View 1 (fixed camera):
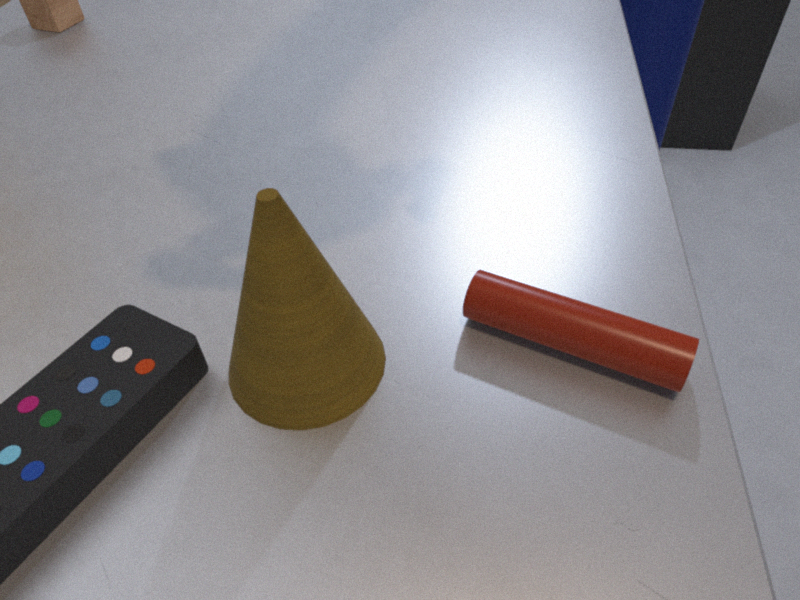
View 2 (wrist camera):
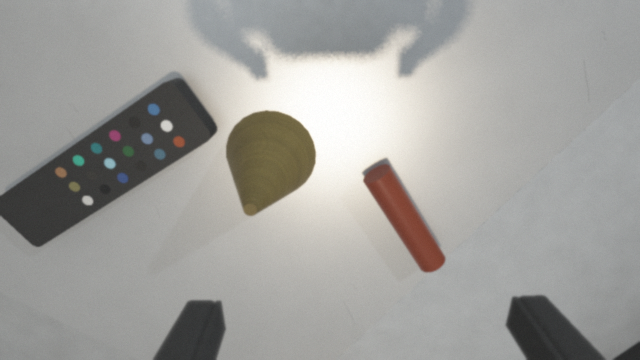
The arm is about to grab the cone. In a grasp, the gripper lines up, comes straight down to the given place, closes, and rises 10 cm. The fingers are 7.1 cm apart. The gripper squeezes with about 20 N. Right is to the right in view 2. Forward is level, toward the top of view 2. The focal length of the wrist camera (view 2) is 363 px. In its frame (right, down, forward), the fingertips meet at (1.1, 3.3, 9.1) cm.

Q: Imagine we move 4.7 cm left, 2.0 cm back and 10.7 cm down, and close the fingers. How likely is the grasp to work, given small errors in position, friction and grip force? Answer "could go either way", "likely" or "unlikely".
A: likely

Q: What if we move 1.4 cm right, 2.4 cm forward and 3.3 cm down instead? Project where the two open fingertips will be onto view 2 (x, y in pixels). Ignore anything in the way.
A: (288, 177) and (518, 173)

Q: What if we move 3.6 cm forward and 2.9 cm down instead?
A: (235, 144) and (485, 139)

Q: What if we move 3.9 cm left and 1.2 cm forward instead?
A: (56, 276) and (353, 271)

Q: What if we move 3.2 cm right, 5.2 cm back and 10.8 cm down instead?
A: (333, 249) and (456, 247)

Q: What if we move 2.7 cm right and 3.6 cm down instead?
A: (329, 237) and (537, 233)

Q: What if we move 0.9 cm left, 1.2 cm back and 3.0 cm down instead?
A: (222, 278) and (431, 275)

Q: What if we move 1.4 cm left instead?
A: (170, 314) and (453, 310)
